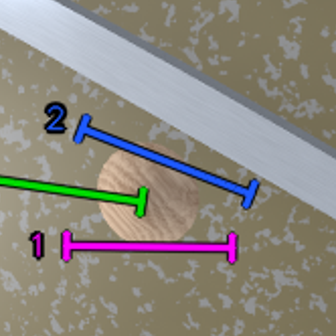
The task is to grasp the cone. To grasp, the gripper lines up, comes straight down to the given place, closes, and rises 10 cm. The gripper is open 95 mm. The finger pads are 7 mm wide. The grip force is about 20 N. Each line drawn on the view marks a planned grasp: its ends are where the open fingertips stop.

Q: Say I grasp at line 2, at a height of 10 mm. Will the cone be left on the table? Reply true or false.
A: true
